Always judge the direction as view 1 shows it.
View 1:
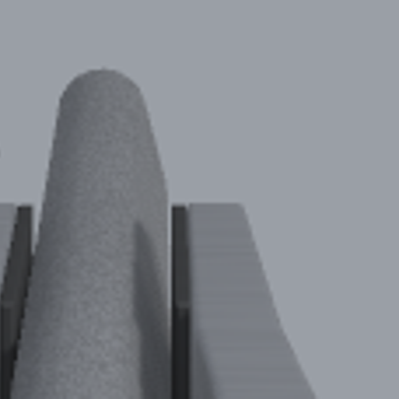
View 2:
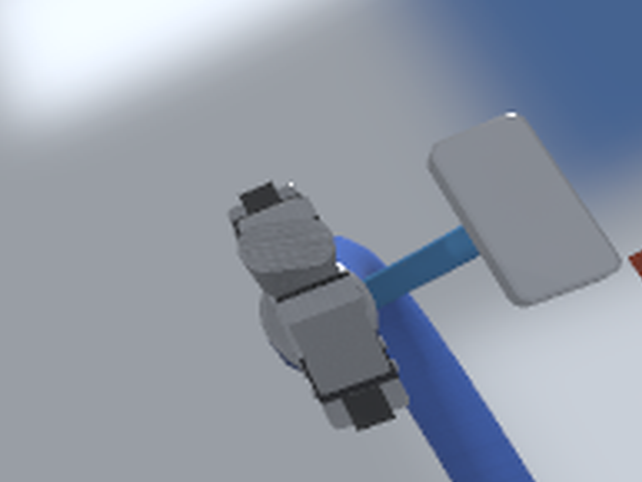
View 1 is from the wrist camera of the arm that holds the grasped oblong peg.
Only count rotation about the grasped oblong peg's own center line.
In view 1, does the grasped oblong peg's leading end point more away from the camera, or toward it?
Away

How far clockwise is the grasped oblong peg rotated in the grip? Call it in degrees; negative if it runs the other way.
-15
